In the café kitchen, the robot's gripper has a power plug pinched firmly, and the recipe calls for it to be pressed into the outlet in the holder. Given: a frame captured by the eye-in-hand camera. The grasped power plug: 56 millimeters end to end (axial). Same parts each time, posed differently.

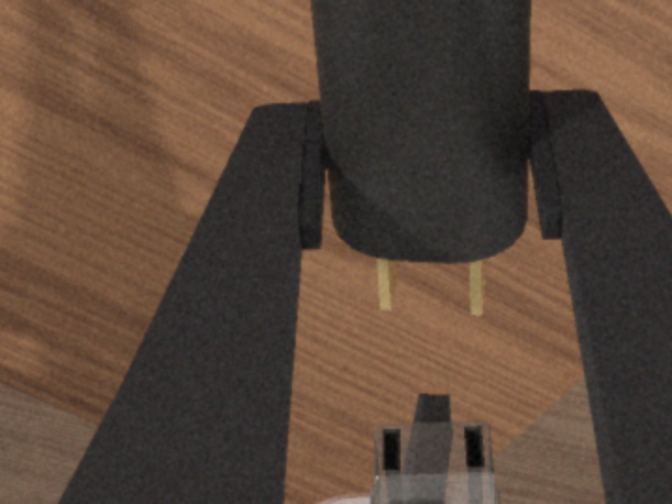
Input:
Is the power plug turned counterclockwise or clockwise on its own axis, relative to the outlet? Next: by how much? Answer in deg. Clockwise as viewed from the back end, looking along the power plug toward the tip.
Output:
8° clockwise
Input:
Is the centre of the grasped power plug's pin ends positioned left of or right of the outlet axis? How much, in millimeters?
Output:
1.1 mm right
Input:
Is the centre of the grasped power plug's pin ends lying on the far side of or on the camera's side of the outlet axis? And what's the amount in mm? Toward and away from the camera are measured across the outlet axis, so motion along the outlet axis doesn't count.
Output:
4.2 mm to the far side
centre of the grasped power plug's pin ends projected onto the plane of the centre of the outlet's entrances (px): [438, 424]
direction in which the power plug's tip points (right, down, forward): [0.05, 0.84, 0.54]

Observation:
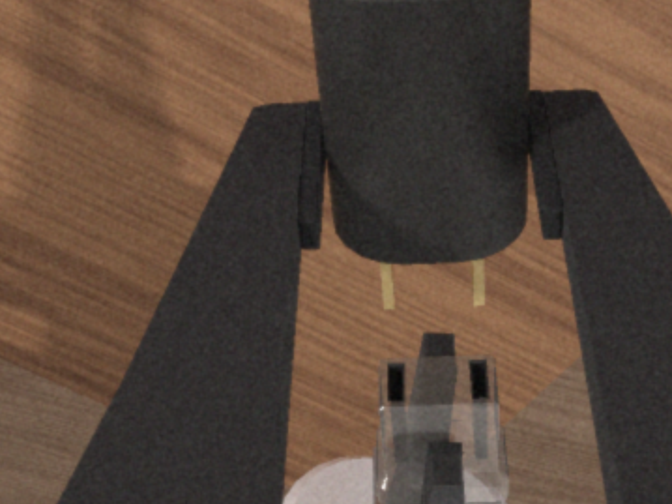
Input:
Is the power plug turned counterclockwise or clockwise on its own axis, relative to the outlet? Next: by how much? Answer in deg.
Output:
0°
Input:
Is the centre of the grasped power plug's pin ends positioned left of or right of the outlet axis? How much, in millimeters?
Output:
0.0 mm
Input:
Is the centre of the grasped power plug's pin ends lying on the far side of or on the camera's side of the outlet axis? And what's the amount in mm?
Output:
0.0 mm
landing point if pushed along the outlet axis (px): [437, 380]
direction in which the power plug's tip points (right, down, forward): [0.06, 0.81, 0.58]

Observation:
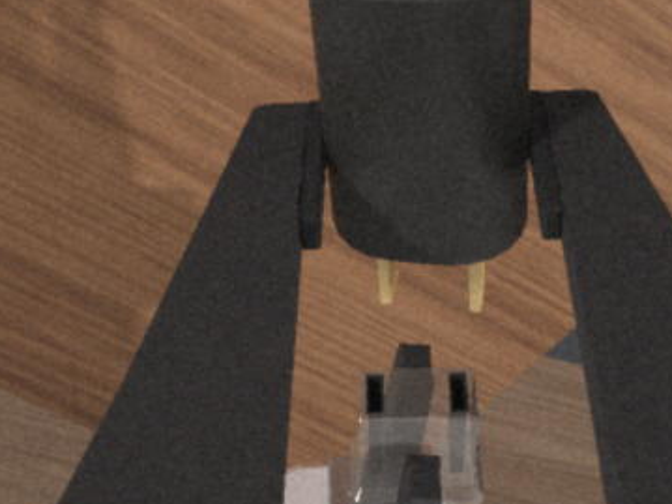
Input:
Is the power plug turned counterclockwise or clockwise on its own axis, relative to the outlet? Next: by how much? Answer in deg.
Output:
12° clockwise
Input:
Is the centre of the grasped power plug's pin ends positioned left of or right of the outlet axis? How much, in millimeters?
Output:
2.0 mm right
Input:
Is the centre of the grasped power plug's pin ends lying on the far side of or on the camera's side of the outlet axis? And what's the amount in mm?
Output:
2.3 mm to the far side
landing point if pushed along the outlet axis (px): [430, 381]
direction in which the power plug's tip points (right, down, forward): [0.06, 0.81, 0.58]
